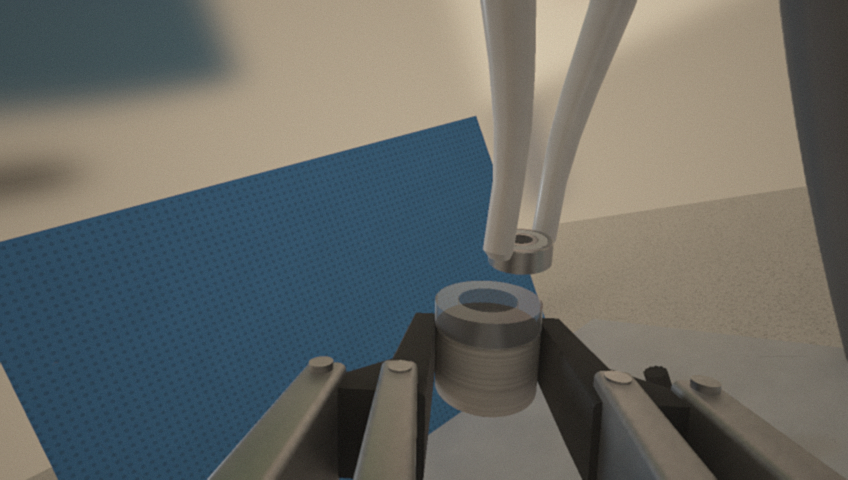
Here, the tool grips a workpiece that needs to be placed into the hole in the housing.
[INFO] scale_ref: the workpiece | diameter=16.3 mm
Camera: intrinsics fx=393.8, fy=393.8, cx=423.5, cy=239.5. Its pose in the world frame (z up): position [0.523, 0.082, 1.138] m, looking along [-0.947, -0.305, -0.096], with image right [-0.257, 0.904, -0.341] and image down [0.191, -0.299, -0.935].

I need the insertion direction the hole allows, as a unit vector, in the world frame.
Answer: [-0.06, -0.36, -0.93]
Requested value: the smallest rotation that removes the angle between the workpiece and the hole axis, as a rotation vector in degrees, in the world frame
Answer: [-1, -7, 3]
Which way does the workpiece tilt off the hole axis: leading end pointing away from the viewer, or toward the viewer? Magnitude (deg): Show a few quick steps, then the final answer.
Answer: Leading end at (519, 260)
10 mm back along its center line: (521, 224)
If it were straight, that would be at (521, 223)
The difference has a component of 1.1 px toward the viewer
At about 0.84 px/mm, that's 1.1 / 0.84 = 1.3 mm
Its back end leans asin(1.3 / 10) = 7° that way, so its leading end points away from the viewer
Final answer: Away, 7°
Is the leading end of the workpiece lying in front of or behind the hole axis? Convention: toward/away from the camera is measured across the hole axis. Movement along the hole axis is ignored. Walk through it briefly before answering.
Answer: Leading end at (519, 260), hole at (488, 299)
Gap along the axis ≈ 12.3 mm
Pushed straight in, it lands at (516, 303)
Its miss has a component of 2.1 px toward the viewer
Scale that way ≈ 1.45 px/mm
Offset = 2.1 / 1.45 = 1.4 mm
Final answer: In front
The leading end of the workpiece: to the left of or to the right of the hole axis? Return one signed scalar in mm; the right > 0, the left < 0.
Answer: 7.8
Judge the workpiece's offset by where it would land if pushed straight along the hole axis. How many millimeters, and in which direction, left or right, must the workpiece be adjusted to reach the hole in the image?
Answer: 7.8 mm, left
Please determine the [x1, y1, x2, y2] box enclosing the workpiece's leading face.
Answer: [488, 248, 552, 274]
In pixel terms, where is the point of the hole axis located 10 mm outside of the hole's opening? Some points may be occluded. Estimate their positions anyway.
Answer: (489, 265)
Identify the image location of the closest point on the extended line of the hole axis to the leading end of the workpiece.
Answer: (489, 257)
